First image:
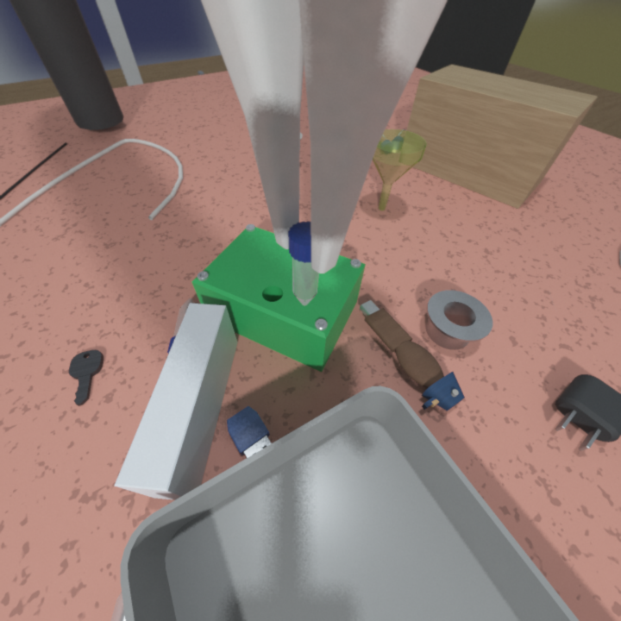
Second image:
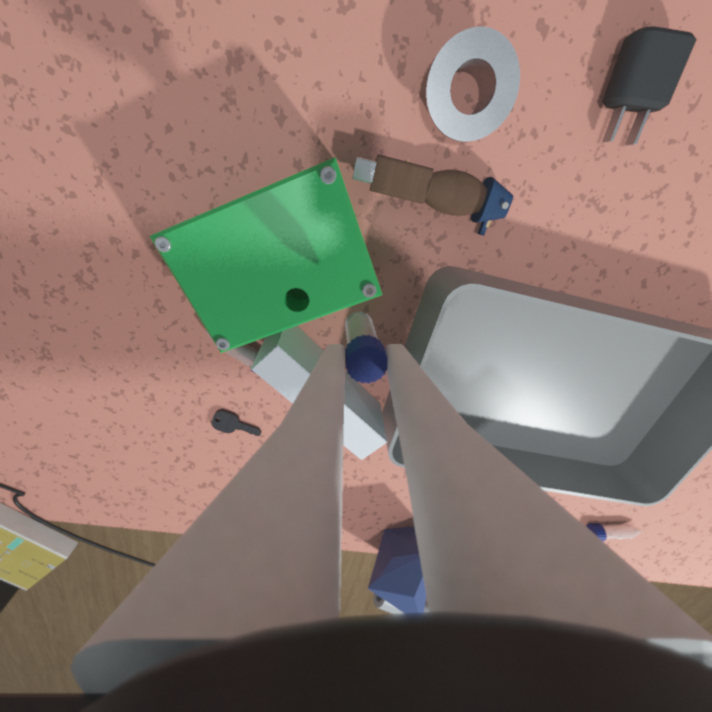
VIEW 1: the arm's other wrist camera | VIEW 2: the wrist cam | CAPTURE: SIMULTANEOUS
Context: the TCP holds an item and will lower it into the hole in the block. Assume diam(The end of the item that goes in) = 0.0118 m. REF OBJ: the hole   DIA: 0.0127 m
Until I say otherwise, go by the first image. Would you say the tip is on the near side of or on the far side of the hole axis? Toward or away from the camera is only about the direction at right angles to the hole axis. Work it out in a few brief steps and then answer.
The first image: tip at [304, 303], hole at [272, 293]
The second image: tip at [356, 315], hole at [296, 300]
Let g be the gap along the axis, d the offset away from the first image's camera, and s the offset to the right in the first image
s ≈ 17.3 mm
In the first image it looks -6.6 mm out along the axis: 0.65 g + 0.76 d - 0.06 s = -6.6
In the second image it looks 27.8 mm across the axis (right is positive): -0.96 d + 0.29 s = 27.8
Solving: g = 19.2 mm, d = -23.7 mm
Final answer: near side

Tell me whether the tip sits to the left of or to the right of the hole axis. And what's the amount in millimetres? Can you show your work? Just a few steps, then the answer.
Tip at [304, 303], hole at [272, 293]
Gap along the axis ≈ 18.9 mm
Pushed straight in, it lands at [304, 324]
Its miss has a component of 29.9 px right
Scale that way ≈ 1.72 px/mm
Offset = 29.9 / 1.72 = 17.4 mm
Final answer: right, 17.4 mm

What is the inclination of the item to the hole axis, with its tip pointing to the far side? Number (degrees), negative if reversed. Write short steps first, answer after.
Tip at [304, 303]
30 mm back along its center line: [306, 261]
If it were straight, that would be at [305, 259]
The difference has a component of 1.6 px to the near side
At about 1.62 px/mm, that's 1.6 / 1.62 = 1.0 mm
Its rear end leans asin(1.0 / 30) = 2° that way, so its tip points to the far side
Final answer: 2
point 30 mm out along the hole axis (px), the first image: [268, 256]
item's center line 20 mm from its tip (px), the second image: [360, 333]
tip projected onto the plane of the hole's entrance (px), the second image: [355, 302]

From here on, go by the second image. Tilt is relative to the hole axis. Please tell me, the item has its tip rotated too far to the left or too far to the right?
Too far to the left.

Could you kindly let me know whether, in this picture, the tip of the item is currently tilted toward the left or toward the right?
The tip is tilted toward the left.

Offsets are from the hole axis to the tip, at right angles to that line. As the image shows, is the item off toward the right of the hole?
Yes
